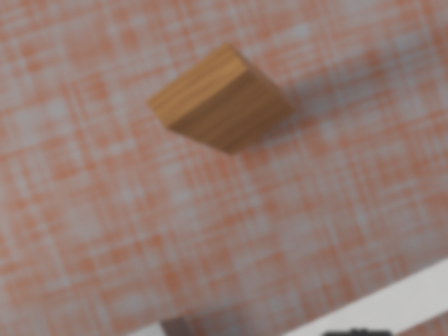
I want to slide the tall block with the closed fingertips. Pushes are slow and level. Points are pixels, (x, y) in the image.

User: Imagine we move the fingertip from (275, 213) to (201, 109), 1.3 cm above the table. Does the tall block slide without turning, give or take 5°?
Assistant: No

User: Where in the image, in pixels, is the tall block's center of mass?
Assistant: (230, 106)

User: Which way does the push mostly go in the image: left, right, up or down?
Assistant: up
